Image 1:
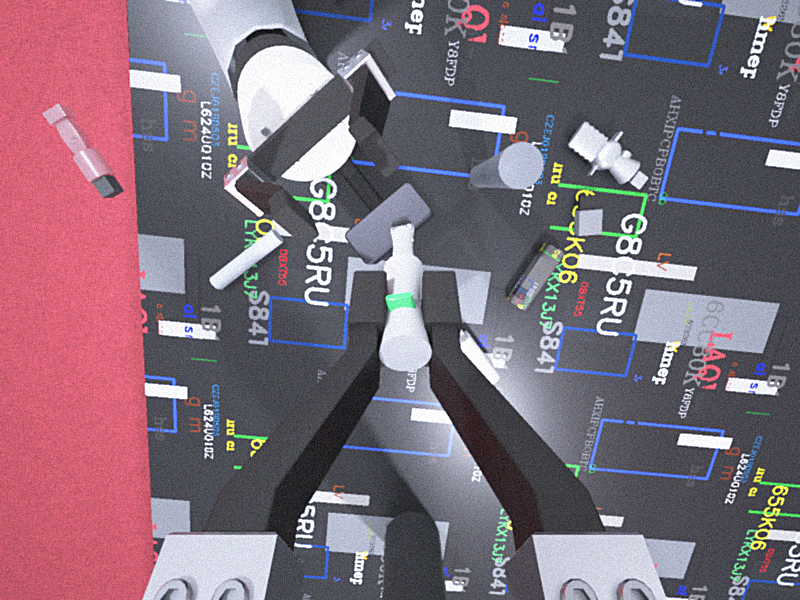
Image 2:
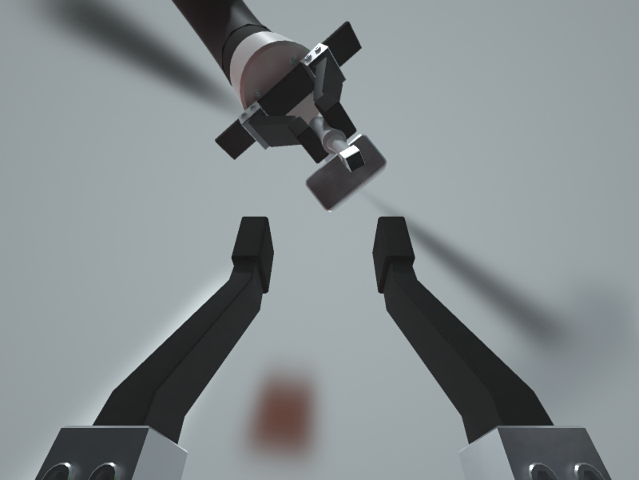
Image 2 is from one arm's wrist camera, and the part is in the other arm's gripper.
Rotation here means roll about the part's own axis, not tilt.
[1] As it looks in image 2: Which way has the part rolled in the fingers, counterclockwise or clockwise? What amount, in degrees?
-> clockwise, 11°
